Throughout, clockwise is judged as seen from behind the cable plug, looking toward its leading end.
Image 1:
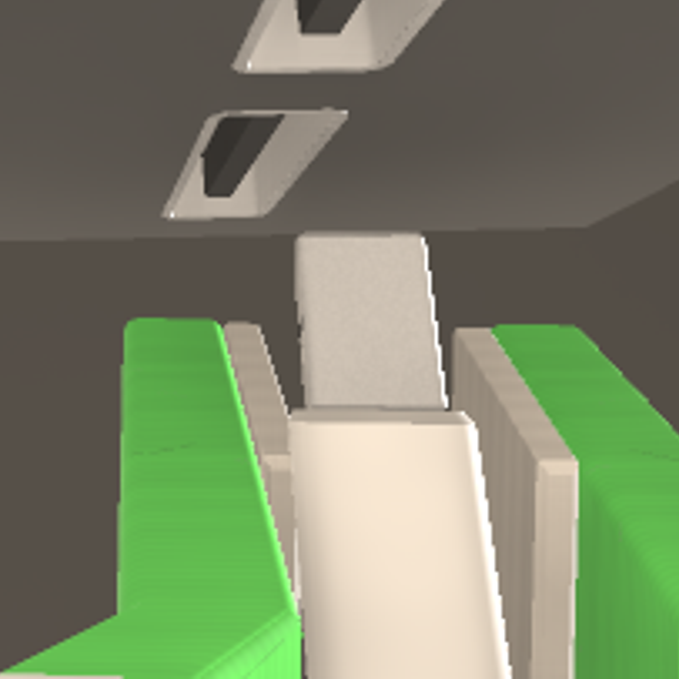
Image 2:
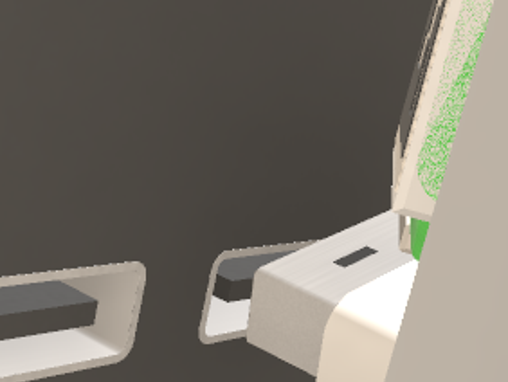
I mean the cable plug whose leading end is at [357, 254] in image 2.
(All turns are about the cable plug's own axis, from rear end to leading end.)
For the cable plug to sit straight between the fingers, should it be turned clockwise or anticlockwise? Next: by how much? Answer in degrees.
clockwise, 11°

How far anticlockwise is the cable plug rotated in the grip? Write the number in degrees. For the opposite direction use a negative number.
11
